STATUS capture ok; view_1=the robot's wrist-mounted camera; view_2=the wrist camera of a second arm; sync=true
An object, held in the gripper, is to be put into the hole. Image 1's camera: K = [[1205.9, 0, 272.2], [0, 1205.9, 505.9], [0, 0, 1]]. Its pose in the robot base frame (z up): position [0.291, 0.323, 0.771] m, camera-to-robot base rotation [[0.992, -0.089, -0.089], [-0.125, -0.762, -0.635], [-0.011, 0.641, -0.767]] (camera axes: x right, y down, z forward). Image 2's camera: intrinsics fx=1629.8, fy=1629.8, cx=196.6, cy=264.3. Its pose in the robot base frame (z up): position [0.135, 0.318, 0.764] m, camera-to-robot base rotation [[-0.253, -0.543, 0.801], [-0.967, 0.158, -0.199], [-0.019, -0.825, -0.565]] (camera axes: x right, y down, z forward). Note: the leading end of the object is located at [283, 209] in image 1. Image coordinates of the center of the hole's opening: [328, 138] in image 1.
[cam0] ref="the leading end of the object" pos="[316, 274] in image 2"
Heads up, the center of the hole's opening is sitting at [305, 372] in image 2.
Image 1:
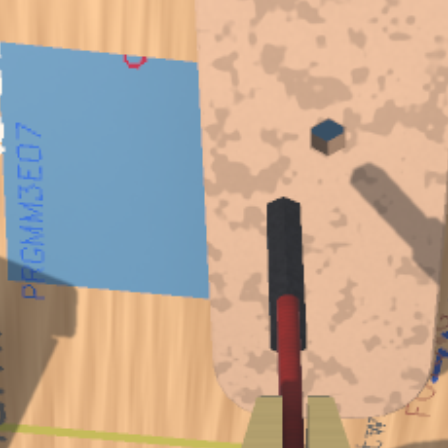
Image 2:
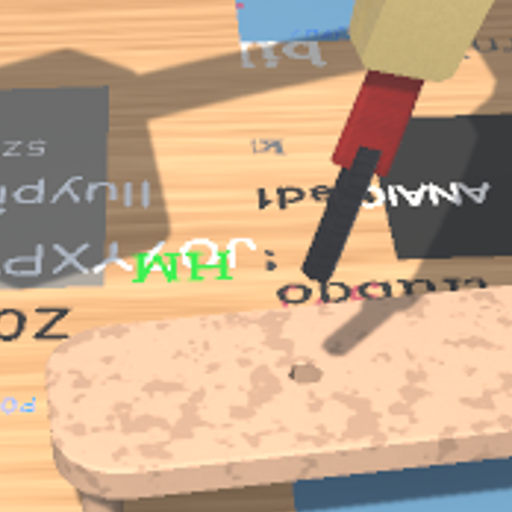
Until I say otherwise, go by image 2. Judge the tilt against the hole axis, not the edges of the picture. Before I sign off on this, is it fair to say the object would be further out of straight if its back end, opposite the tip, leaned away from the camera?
Yes
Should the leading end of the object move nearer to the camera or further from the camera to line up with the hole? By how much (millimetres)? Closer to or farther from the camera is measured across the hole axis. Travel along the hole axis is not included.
5.1 mm further
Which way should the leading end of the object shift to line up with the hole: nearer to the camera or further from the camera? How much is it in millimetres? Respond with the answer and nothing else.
5.1 mm further
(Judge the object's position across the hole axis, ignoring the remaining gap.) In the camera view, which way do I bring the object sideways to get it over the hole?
To the left
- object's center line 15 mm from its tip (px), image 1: [287, 321]
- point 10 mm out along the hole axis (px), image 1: [330, 175]
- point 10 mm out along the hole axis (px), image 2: [307, 308]
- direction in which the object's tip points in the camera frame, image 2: [-0.30, 0.83, 0.47]
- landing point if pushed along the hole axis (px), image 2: [312, 398]
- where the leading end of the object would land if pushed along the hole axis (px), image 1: [283, 137]
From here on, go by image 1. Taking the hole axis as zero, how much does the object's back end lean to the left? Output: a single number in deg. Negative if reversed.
-1.2
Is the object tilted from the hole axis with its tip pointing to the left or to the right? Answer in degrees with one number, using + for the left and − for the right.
1.2
